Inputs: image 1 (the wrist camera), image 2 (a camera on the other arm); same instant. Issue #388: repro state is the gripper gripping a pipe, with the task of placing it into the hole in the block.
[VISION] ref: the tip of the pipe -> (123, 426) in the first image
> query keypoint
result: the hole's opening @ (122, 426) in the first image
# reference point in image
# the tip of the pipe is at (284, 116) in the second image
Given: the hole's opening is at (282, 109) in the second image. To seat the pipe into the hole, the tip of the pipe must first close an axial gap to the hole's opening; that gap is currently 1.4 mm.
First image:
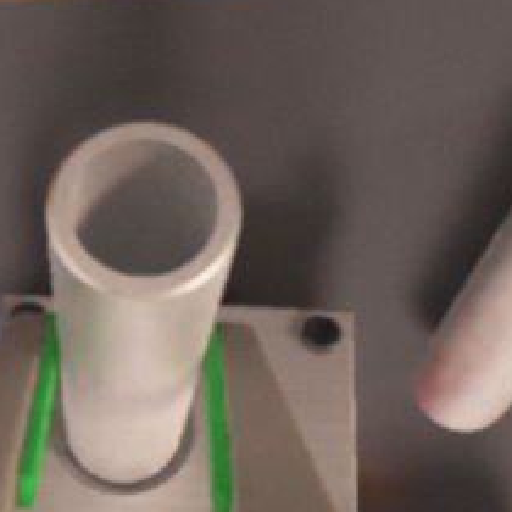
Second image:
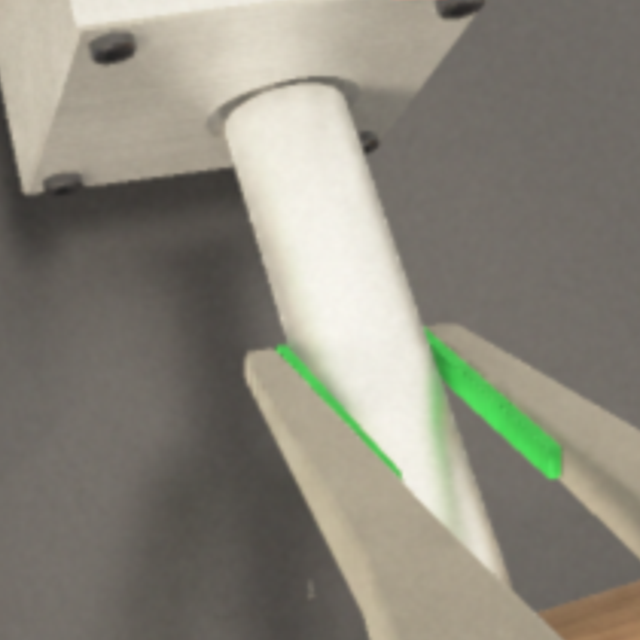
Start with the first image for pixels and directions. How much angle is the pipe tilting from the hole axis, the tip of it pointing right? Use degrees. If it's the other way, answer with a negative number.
-1

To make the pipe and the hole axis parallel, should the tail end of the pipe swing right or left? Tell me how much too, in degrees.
Left, 1°
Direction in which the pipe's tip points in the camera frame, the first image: [0.03, 0.24, 0.97]
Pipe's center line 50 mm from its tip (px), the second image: (383, 425)
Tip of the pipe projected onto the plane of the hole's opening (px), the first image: (123, 429)

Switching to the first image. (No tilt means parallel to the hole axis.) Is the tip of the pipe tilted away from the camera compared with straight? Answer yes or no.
yes

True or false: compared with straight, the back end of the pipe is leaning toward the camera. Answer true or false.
true
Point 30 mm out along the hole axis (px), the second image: (334, 295)

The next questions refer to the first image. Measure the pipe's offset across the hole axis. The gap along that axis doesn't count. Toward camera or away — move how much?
0.7 mm away from the camera.

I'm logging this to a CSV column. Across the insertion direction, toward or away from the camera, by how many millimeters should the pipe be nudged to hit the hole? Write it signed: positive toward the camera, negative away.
-0.7
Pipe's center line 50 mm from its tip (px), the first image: (133, 321)
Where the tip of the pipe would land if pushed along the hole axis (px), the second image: (282, 107)
